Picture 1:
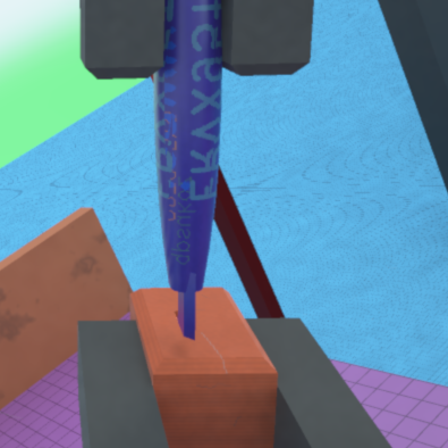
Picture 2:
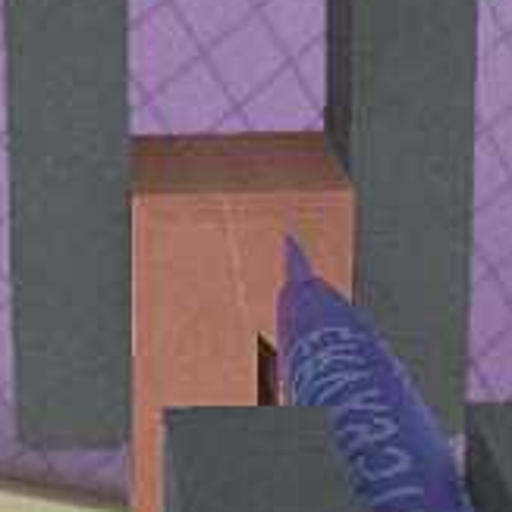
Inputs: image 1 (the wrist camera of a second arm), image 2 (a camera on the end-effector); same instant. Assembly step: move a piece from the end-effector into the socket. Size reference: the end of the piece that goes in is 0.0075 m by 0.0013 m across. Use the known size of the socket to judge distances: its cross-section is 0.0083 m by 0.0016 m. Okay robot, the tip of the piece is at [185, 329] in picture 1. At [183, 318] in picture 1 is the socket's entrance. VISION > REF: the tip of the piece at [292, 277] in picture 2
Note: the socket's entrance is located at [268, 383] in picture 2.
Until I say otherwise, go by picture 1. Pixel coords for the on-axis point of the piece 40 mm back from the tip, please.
[187, 29]
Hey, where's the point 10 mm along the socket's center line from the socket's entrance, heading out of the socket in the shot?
[184, 254]
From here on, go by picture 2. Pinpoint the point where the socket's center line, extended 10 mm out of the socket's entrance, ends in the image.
[286, 443]
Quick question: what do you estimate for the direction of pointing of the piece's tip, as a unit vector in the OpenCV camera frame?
[0.02, -0.27, 0.96]
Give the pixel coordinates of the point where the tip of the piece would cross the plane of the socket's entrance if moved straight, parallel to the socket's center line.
[288, 264]
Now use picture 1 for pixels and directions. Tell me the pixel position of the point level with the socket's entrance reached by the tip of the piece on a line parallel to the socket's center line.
[184, 346]
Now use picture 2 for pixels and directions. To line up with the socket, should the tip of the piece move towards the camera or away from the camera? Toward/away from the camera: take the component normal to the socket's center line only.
away
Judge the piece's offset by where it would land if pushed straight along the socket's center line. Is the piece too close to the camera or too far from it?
Too close
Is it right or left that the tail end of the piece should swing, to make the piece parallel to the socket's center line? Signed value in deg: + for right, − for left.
-1
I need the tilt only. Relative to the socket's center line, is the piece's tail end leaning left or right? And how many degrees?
right, 1°
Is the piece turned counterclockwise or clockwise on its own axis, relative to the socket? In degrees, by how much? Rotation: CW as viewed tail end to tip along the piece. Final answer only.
0°
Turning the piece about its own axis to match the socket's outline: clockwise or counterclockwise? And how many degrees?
0°
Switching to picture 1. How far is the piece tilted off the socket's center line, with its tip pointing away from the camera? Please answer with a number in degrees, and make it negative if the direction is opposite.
1
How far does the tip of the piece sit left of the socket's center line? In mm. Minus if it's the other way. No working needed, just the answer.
-0.4
